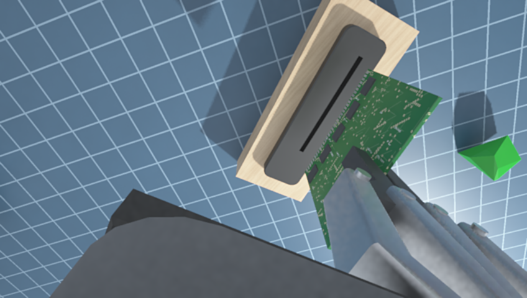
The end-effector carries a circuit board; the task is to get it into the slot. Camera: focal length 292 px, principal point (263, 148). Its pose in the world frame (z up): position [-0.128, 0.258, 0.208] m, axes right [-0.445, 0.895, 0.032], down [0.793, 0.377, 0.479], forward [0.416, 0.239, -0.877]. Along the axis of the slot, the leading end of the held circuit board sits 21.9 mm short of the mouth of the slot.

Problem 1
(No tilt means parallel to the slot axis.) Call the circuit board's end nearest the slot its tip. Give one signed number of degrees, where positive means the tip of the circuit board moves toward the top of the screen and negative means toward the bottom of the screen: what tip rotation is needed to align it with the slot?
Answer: 6

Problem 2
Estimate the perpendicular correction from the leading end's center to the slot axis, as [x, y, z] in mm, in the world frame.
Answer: [-2.2, 0.0, 0.0]

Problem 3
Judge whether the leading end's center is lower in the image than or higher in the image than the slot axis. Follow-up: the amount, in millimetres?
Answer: Lower, 2.0 mm

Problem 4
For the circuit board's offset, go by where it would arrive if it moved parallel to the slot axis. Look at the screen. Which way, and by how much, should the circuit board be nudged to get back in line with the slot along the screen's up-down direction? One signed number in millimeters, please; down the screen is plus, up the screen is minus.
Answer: -2.0 mm

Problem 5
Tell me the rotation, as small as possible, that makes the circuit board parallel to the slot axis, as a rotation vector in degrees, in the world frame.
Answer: [-4, 5, 0]

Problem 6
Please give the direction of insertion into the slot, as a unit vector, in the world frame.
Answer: [0.00, 0.00, -1.00]

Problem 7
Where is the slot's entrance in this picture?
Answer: (328, 107)

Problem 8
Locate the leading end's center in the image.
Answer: (335, 124)

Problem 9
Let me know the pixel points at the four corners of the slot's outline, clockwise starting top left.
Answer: (358, 55), (363, 58), (303, 152), (299, 150)

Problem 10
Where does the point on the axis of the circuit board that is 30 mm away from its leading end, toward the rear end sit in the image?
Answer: (349, 143)

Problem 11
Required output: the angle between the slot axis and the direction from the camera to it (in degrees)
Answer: 25°

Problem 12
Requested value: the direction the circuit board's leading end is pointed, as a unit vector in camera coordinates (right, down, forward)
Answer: [0.00, -0.39, 0.92]

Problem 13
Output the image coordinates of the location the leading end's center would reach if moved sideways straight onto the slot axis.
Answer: (337, 121)

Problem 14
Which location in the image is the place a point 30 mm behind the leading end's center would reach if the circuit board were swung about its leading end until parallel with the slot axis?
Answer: (350, 148)

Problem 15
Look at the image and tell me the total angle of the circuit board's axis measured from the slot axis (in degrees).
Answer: 6°
